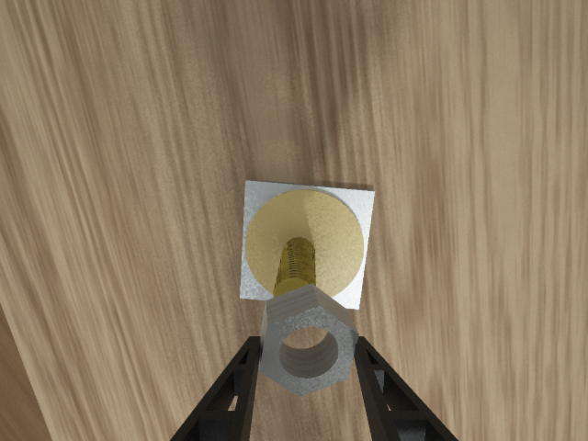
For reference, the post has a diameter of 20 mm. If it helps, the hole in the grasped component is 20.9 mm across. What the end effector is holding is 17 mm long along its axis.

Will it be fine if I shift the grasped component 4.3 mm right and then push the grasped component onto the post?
Not yet. That move goes the wrong way. Tilt the grasped component's rear end 8° left, pivoting on its leading end. Move the grasped component 4.3 mm left. Then push it straight on.

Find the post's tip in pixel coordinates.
(294, 299)

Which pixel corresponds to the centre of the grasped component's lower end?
(303, 325)

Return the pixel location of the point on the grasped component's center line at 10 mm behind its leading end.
(306, 341)

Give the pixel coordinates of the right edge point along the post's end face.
(314, 300)

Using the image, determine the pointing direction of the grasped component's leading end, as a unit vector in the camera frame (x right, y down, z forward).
[-0.10, -0.29, 0.95]

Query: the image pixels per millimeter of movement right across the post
2.2

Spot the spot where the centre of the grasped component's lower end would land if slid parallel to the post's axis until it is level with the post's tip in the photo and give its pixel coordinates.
(304, 300)
